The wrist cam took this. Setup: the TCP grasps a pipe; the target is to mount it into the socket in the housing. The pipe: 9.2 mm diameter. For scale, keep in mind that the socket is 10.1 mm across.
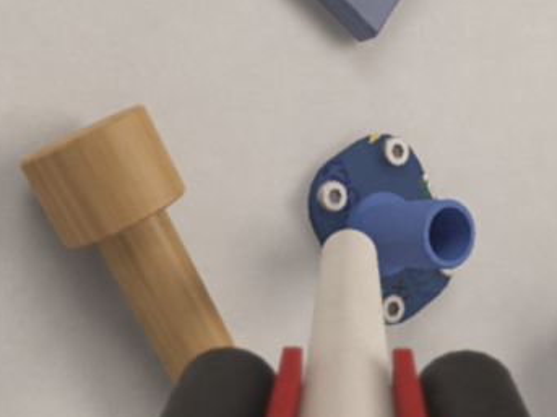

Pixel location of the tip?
[348, 256]
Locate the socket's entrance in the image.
[450, 234]
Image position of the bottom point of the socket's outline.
[449, 261]
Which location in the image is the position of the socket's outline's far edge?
[471, 234]
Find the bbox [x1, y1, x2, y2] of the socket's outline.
[428, 206, 470, 261]
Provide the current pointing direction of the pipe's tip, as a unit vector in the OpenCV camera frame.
[0.00, -0.33, 0.94]
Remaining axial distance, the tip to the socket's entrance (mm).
4 mm
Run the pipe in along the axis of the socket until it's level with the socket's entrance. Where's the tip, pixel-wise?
[336, 256]
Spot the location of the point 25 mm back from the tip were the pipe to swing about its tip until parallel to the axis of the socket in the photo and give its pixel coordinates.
[442, 260]
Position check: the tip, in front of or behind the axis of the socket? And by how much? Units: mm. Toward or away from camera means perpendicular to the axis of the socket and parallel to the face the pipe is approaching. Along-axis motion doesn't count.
24 mm in front
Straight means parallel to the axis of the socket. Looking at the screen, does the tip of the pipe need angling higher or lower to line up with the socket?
Lower
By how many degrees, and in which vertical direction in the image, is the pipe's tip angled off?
12° up
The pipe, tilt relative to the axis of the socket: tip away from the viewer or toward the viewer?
Away
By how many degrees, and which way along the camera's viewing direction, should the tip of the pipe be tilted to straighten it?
33° toward the camera
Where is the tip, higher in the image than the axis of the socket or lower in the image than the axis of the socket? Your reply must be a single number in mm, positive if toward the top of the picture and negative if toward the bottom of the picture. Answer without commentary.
-4
